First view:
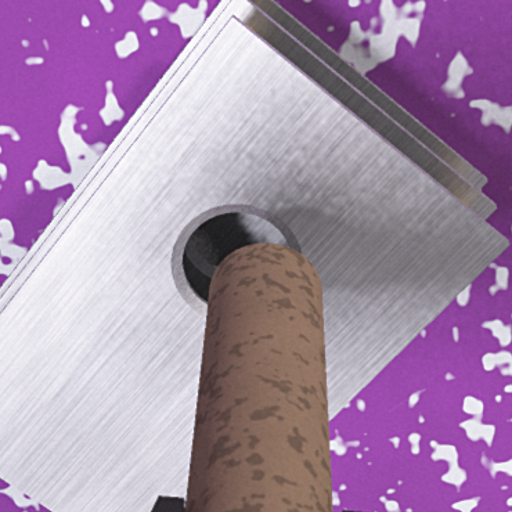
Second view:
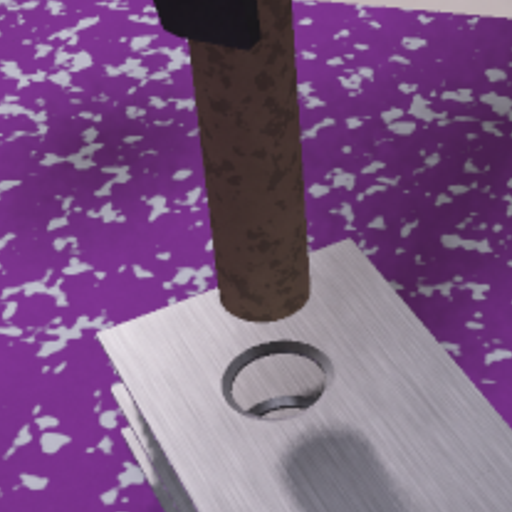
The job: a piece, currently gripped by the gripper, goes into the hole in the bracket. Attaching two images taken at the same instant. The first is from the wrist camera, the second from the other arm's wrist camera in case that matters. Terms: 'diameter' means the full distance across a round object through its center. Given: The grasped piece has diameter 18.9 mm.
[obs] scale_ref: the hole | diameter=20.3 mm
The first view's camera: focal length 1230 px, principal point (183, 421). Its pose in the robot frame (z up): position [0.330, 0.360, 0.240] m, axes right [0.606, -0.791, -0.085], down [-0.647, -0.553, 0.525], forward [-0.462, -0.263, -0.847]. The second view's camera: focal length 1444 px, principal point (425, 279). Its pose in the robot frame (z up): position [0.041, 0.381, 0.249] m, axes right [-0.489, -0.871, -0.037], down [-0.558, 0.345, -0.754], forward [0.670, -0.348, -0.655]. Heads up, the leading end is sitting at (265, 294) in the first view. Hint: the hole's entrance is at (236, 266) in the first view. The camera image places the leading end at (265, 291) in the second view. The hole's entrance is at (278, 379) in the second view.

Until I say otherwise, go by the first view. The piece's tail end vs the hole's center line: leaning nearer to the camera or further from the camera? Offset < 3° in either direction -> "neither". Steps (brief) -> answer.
Leading end at (265, 294)
50 mm back along its center line: (260, 469)
If it were straight, that would be at (254, 457)
The difference has a component of 11.1 px further from the camera
At about 6.22 px/mm, that's 11.1 / 6.22 = 1.8 mm
Its tail end leans asin(1.8 / 50) = 2° that way, so its leading end points nearer to the camera
Answer: neither
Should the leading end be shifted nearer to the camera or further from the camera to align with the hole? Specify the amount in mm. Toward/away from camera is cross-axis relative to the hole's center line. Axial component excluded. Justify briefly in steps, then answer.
The first view: leading end at (265, 294), hole at (236, 266)
The second view: leading end at (265, 291), hole at (278, 379)
Let g be the gap along the axis, d the offset away from the first view's camera, and s the offset to the right in the first view
s ≈ 5.5 mm
In the first view it looks 4.0 mm out along the axis: 0.42 g + 0.91 d - 0.03 s = 4.0
In the second view it looks 18.4 mm out along the axis: 0.72 g - 0.42 d + 0.56 s = 18.4
Solving: g = 18.9 mm, d = -4.1 mm
Answer: further, 4.1 mm
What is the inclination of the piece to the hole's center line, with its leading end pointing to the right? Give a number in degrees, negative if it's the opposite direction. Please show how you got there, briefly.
Leading end at (265, 294)
50 mm back along its center line: (260, 469)
If it were straight, that would be at (254, 457)
The difference has a component of 6.5 px to the right
At about 7.48 px/mm, that's 6.5 / 7.48 = 0.9 mm
Its tail end leans asin(0.9 / 50) = 1° that way, so its leading end points to the left
Answer: -1
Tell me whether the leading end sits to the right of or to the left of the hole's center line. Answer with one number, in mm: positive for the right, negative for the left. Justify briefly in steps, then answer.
Leading end at (265, 294), hole at (236, 266)
Gap along the axis ≈ 19.0 mm
Pushed straight in, it lands at (268, 248)
Its miss has a component of 30.0 px to the right
Scale that way ≈ 5.5 px/mm
Offset = 30.0 / 5.5 = 5.5 mm
Answer: +5.5
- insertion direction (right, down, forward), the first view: [0.09, -0.52, 0.85]
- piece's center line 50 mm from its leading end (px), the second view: (246, 88)
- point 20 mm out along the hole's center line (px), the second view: (268, 309)
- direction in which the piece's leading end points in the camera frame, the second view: [0.00, 0.75, 0.66]
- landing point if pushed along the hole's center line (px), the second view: (274, 357)
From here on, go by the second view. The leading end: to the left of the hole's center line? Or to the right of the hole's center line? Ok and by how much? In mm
left, 0.1 mm
